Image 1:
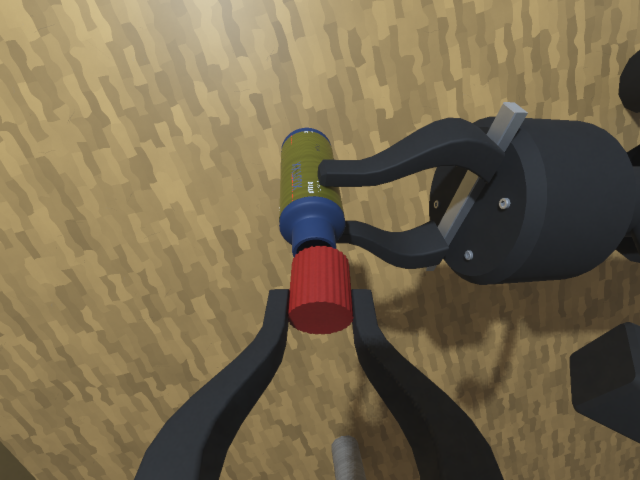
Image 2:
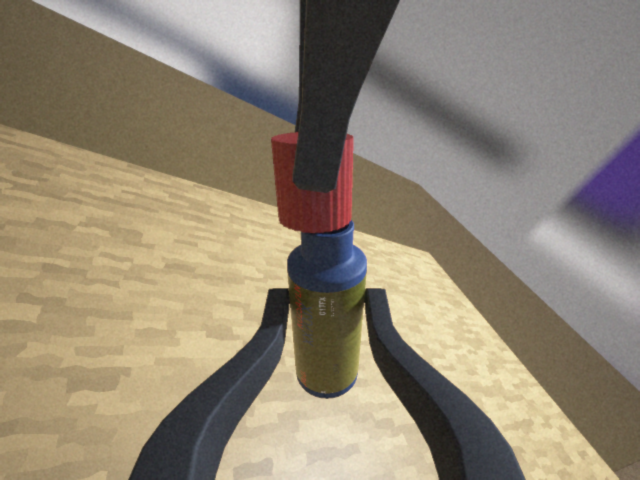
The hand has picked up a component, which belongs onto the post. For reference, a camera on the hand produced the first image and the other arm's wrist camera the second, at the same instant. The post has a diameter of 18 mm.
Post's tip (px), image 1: [314, 252]
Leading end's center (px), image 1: [320, 265]
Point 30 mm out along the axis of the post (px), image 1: [319, 318]
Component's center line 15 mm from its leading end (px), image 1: [320, 296]
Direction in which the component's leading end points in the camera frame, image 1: [-0.01, -0.74, 0.67]
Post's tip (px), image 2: [327, 223]
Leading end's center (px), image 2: [315, 217]
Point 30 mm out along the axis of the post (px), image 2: [327, 128]
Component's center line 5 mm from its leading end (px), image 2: [314, 202]
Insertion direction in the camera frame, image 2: [0.00, 0.85, 0.53]
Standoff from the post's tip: 3.5 mm
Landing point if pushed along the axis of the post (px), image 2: [315, 227]
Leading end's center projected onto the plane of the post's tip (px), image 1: [319, 258]

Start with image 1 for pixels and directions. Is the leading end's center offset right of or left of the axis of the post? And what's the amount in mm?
1.9 mm right

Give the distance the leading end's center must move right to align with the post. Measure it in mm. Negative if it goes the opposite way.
-1.9

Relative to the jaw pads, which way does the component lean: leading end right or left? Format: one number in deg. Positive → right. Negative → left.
0.0

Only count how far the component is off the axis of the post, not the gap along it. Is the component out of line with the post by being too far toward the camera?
No

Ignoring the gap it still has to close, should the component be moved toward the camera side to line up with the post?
Yes

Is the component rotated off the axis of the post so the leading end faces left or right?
Right

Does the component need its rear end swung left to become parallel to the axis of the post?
No

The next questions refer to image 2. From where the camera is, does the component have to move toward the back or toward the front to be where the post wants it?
back
